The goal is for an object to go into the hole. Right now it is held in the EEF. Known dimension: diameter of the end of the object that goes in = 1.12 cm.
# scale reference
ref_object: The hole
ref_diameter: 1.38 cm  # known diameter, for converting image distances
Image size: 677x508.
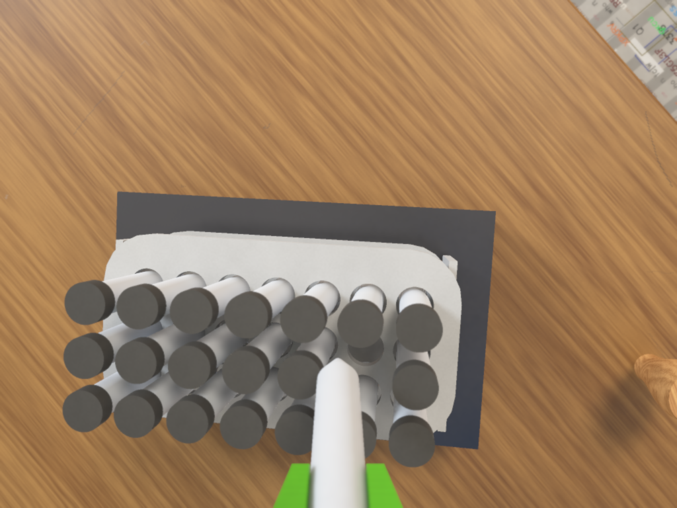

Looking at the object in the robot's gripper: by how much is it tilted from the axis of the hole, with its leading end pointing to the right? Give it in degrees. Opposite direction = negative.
-6
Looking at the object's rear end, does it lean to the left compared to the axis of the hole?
No
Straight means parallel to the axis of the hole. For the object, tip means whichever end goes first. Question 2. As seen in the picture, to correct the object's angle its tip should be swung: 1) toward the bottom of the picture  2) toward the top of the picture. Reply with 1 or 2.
1
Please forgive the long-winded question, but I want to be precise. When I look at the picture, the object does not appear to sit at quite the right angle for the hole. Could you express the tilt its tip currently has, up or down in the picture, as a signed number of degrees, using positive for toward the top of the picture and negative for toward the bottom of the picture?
+13°
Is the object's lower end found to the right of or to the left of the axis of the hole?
Left
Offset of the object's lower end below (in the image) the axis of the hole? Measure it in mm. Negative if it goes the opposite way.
-7.0
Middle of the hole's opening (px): (365, 347)
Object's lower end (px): (338, 362)
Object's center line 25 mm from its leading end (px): (338, 414)
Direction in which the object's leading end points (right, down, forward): [0.00, -0.29, 0.96]
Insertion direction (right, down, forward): [0.11, -0.06, 0.99]
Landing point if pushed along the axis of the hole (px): (351, 328)
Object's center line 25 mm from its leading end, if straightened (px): (326, 391)
